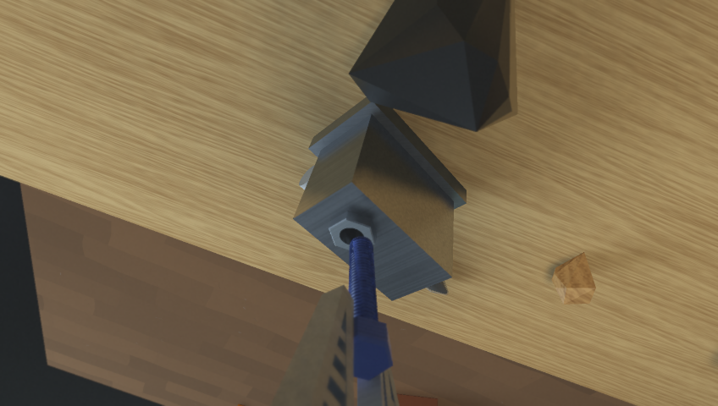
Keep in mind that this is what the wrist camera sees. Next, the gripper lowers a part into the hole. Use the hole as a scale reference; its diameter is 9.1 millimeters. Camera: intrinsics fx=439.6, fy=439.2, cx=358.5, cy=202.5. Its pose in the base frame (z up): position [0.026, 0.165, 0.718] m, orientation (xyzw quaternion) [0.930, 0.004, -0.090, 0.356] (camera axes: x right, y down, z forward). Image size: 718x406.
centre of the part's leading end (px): [361, 245]
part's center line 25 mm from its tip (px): [362, 292]
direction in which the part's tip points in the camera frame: [-0.01, -0.43, 0.90]
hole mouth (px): [351, 236]

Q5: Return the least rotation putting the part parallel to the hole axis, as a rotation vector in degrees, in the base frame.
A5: [16, -11, 0]

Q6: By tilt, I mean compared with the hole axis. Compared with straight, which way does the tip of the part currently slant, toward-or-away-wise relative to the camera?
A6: Away from the camera
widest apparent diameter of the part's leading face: 23 px
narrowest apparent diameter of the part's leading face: 20 px

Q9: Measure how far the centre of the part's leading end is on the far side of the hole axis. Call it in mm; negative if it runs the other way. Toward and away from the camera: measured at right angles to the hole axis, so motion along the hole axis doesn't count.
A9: -6.0

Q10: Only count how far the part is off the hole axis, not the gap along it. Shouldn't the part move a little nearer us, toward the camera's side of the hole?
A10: No
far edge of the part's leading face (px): [359, 255]
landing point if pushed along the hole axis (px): [365, 228]

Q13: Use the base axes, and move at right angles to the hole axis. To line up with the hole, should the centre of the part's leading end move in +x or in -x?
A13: -x

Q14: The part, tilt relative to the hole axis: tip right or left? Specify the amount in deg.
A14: 7 deg left

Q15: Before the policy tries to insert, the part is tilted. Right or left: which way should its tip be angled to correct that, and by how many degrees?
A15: Right, 7 degrees

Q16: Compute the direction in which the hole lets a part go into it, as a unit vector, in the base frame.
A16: [0.00, 0.00, -1.00]
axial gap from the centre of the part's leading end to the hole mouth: 8.4 mm
